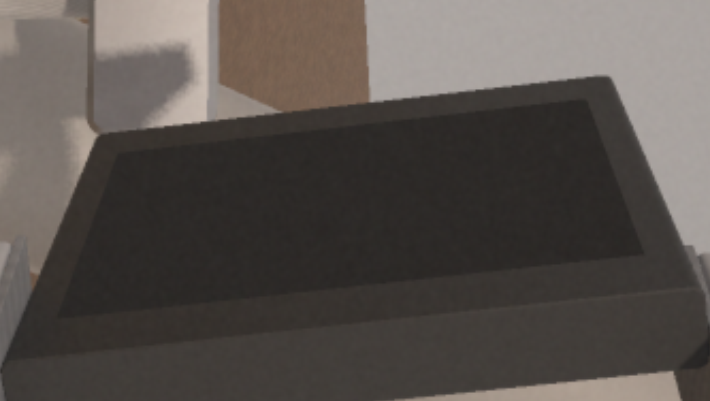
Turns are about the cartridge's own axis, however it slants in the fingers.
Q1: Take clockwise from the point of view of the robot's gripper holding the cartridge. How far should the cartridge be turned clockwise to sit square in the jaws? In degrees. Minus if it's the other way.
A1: 8

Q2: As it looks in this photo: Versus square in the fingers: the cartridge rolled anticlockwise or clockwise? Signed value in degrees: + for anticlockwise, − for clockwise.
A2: 8

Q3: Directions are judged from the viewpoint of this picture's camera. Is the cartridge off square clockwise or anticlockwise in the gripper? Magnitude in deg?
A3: 8° anticlockwise

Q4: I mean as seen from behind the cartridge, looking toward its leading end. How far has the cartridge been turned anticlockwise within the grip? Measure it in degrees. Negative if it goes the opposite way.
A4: 8

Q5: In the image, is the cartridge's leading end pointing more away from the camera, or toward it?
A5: away
